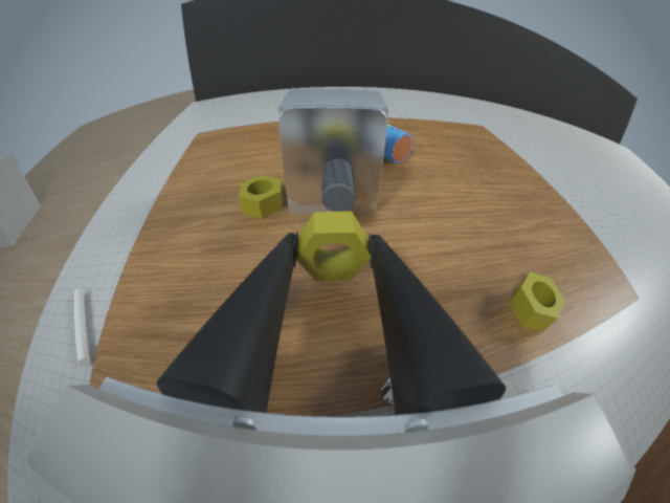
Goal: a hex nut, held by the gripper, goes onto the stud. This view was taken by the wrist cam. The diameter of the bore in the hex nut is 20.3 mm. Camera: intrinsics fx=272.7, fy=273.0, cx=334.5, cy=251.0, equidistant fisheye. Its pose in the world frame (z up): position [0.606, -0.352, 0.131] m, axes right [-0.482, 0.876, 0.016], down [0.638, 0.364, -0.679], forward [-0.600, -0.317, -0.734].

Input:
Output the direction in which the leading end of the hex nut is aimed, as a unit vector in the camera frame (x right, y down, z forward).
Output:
[-0.05, -0.67, 0.74]
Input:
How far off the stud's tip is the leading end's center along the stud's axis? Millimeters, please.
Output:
22 mm
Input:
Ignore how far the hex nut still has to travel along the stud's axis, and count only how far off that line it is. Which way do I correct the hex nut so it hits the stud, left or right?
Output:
right
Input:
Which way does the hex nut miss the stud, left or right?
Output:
left
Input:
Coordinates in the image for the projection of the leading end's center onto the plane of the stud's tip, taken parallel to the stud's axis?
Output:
(333, 211)
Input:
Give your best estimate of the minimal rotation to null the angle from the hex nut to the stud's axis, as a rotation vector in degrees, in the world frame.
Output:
[-2, 5, -3]
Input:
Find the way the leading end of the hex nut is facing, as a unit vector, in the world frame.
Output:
[-0.85, -0.53, -0.09]
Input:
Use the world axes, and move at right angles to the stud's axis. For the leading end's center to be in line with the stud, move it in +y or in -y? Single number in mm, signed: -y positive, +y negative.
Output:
-2
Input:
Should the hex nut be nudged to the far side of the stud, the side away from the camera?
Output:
No
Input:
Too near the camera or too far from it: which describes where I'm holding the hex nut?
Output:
Too far from it.
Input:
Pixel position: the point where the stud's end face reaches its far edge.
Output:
(338, 211)
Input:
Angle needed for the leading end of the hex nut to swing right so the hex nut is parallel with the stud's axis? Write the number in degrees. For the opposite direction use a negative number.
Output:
3
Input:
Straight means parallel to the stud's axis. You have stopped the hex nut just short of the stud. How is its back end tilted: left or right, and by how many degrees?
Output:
Right, 3°
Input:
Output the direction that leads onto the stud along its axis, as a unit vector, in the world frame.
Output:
[-0.88, -0.47, 0.00]
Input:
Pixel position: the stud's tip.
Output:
(338, 199)
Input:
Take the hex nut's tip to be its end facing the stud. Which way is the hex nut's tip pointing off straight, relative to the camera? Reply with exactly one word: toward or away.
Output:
away
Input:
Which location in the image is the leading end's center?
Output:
(332, 236)
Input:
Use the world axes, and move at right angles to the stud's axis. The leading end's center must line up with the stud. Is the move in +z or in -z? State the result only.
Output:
+z
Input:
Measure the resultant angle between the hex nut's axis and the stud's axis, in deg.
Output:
6
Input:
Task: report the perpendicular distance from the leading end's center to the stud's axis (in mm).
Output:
9
